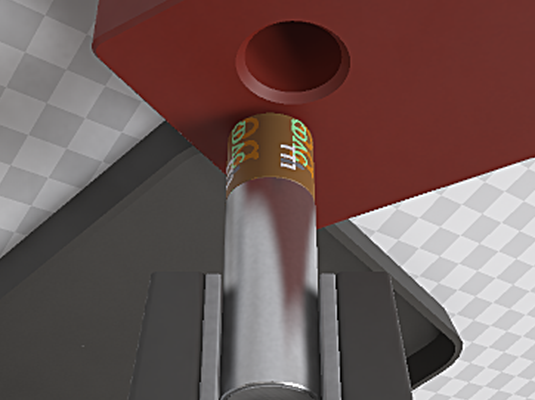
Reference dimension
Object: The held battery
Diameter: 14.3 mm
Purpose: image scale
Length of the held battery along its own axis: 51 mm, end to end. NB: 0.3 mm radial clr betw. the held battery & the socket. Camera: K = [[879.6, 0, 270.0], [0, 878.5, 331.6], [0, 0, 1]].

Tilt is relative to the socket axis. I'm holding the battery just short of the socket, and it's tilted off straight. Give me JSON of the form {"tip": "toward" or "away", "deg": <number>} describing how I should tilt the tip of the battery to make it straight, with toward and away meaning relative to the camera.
{"tip": "toward", "deg": 5}
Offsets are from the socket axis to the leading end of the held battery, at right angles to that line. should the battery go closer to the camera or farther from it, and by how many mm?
closer to the camera, 15.9 mm
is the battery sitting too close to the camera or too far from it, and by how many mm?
too far from the camera, 15.9 mm
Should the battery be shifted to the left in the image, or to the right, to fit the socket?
It should be shifted to the right.
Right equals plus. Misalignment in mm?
-3.3 mm
